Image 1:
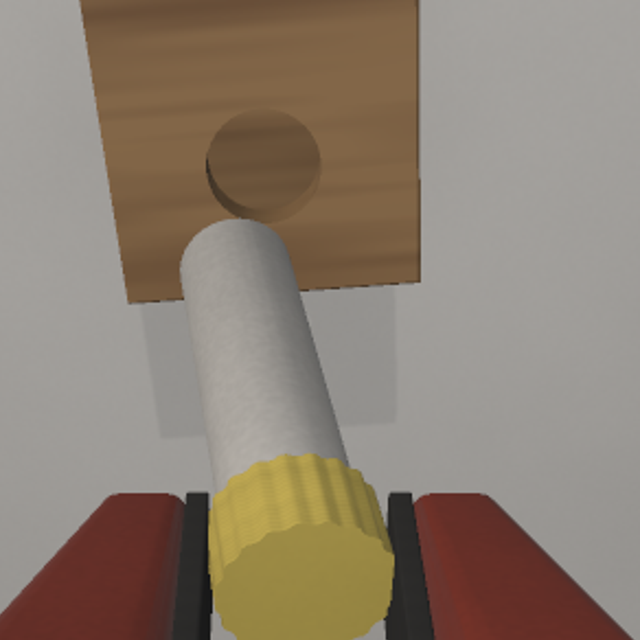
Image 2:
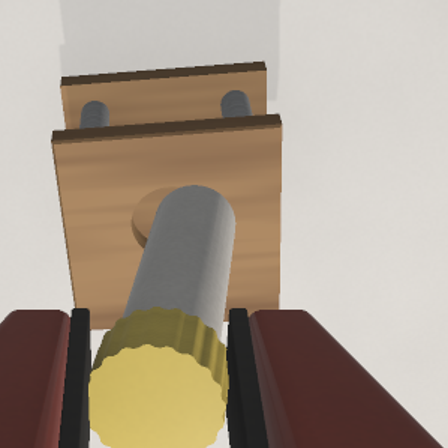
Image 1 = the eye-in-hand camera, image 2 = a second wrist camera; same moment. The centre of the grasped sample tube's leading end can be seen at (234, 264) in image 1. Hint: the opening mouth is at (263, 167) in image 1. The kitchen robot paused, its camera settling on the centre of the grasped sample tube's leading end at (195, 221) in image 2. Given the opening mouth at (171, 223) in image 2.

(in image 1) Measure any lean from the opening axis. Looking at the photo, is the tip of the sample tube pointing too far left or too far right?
It's pointing too far left.
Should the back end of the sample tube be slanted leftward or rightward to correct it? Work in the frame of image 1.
It should be slanted leftward.
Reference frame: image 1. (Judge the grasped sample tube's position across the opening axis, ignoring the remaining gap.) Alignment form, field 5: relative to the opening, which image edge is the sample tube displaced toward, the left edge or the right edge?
Left edge
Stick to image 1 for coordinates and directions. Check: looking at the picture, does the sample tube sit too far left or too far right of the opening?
Too far left
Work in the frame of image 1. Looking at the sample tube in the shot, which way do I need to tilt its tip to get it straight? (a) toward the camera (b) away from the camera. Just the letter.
b
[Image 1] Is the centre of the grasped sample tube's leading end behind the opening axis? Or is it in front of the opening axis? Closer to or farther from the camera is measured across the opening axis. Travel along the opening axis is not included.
behind
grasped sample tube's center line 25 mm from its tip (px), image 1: (264, 400)
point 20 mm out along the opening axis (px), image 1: (262, 237)
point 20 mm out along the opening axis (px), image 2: (175, 290)
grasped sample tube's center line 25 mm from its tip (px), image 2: (178, 296)
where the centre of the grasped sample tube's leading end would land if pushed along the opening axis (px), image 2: (192, 185)
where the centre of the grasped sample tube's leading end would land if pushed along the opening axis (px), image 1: (236, 224)
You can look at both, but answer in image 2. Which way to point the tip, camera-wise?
Toward the camera.
